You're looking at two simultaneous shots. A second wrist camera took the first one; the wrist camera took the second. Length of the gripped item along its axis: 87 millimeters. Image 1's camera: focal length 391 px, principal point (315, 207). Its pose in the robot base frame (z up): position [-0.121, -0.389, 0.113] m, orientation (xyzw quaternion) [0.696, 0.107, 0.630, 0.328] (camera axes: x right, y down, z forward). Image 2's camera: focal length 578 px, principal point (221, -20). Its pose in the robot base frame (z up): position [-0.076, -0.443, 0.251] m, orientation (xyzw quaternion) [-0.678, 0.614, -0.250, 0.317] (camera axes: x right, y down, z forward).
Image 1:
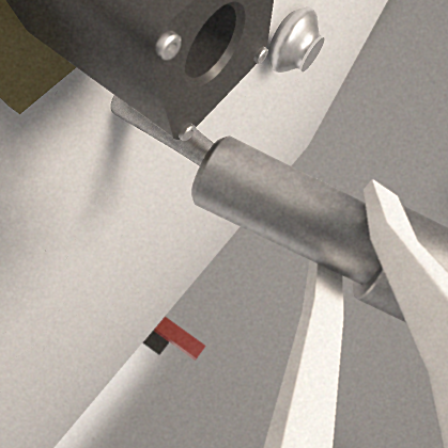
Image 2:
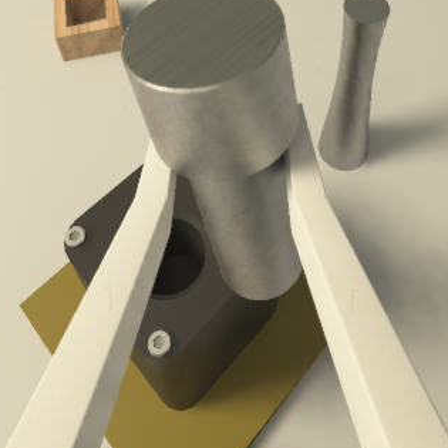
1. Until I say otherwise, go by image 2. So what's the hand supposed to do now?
Tilt the gripped item's tail end 6° right and 9° closer to the camera, pivoting on its tip. Move the gripped item 27.8 mm left and 15.3 mm farther from the camera. Then push it straight in.
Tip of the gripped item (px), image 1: (207, 167)
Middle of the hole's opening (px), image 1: (216, 46)
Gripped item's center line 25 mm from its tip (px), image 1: (279, 202)
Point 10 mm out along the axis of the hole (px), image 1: (243, 66)
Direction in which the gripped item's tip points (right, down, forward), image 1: [-0.90, -0.44, -0.07]
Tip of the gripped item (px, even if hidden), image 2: (261, 260)
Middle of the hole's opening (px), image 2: (167, 252)
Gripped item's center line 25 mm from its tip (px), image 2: (248, 209)
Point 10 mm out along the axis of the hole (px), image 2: (163, 238)
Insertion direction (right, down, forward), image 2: [0.05, 0.74, 0.67]
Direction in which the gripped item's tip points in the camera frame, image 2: [0.18, 0.81, 0.56]
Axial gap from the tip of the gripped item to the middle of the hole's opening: 18.6 mm
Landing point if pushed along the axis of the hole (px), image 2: (262, 285)
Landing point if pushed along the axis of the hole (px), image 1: (159, 132)
